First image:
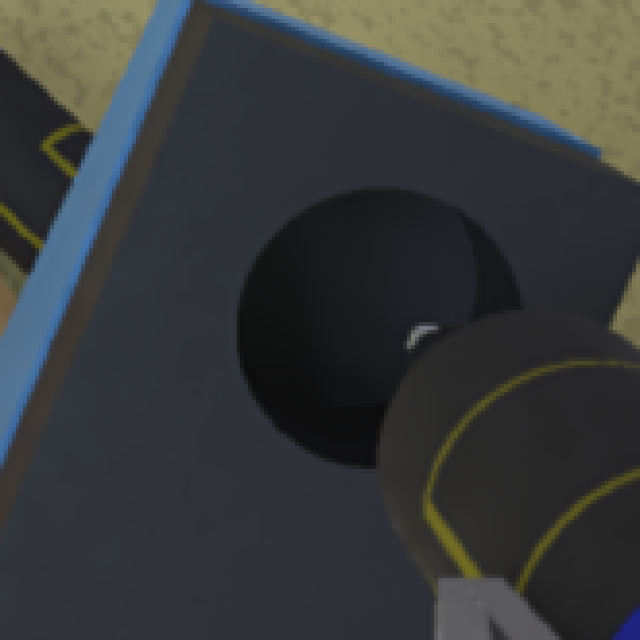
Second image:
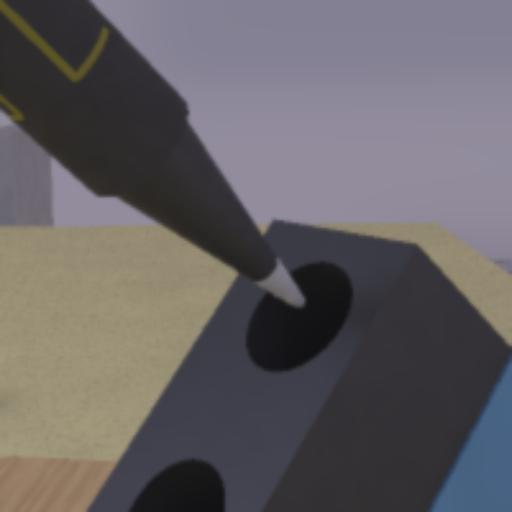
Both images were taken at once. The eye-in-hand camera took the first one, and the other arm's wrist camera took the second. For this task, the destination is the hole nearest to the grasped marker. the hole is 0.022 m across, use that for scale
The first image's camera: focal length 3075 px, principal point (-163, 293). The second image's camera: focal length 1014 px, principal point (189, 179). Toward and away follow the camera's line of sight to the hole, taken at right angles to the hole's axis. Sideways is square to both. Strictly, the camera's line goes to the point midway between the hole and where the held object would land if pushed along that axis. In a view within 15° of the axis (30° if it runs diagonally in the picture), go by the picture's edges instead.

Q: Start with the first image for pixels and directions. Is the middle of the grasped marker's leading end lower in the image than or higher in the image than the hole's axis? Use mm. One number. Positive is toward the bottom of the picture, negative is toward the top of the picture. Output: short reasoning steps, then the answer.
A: Leading end at (423, 338), hole at (379, 329)
Gap along the axis ≈ 3.3 mm
Pushed straight in, it lands at (418, 331)
Its miss has a component of 1.4 px toward the bottom of the picture
Scale that way ≈ 12.84 px/mm
Offset = 1.4 / 12.84 = 0.1 mm
So: 0.1

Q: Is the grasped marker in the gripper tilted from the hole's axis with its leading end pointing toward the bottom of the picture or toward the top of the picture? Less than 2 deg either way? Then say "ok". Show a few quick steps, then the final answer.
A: Leading end at (423, 338)
50 mm back along its center line: (555, 486)
If it were straight, that would be at (524, 470)
The difference has a component of 15.0 px toward the bottom of the picture
At about 16.4 px/mm, that's 15.0 / 16.4 = 0.9 mm
Its rear end leans asin(0.9 / 50) = 1° that way, so its leading end points toward the top of the picture
So: ok

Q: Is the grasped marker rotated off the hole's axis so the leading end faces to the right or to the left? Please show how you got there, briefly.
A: Leading end at (423, 338)
50 mm back along its center line: (555, 486)
If it were straight, that would be at (524, 470)
The difference has a component of 31.4 px to the right
At about 16.92 px/mm, that's 31.4 / 16.92 = 1.9 mm
Its rear end leans asin(1.9 / 50) = 2° that way, so its leading end points to the left
So: left
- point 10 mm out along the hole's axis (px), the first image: (394, 350)
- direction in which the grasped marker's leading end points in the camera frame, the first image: [0.03, -0.16, 0.99]
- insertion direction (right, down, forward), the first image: [0.07, -0.14, 0.99]
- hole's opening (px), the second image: (297, 315)
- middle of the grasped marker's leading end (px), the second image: (300, 302)
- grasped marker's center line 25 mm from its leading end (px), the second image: (209, 214)
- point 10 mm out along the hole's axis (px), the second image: (262, 282)
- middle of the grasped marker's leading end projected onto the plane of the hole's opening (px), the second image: (311, 313)
